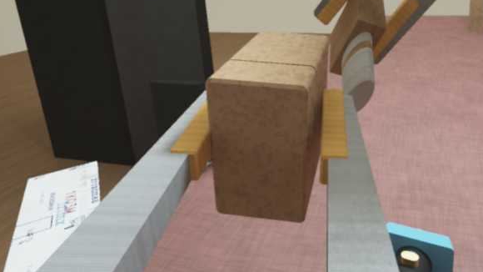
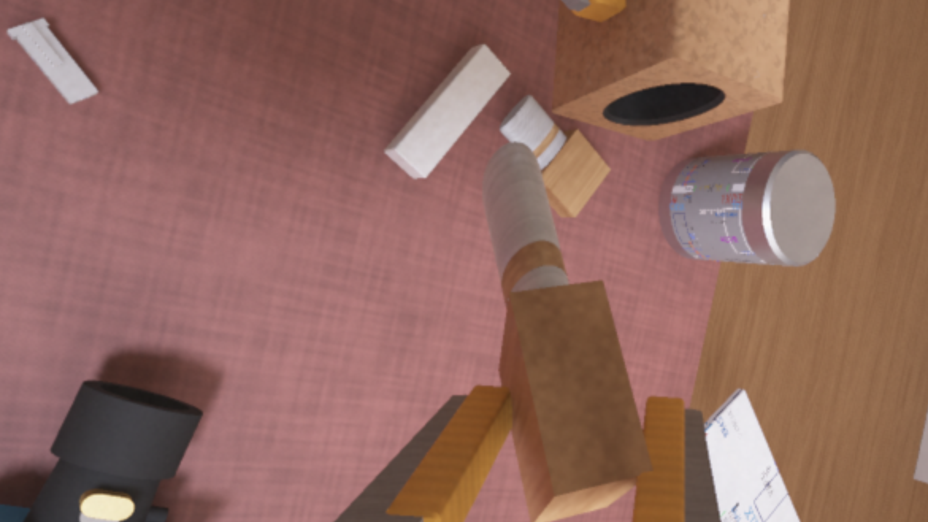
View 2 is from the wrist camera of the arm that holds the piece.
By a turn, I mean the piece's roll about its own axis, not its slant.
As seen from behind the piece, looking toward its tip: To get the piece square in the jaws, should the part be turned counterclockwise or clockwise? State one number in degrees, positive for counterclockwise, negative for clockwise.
14
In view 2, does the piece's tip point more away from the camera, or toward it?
Away
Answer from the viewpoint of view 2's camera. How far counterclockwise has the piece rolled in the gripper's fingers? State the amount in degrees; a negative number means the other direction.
-14
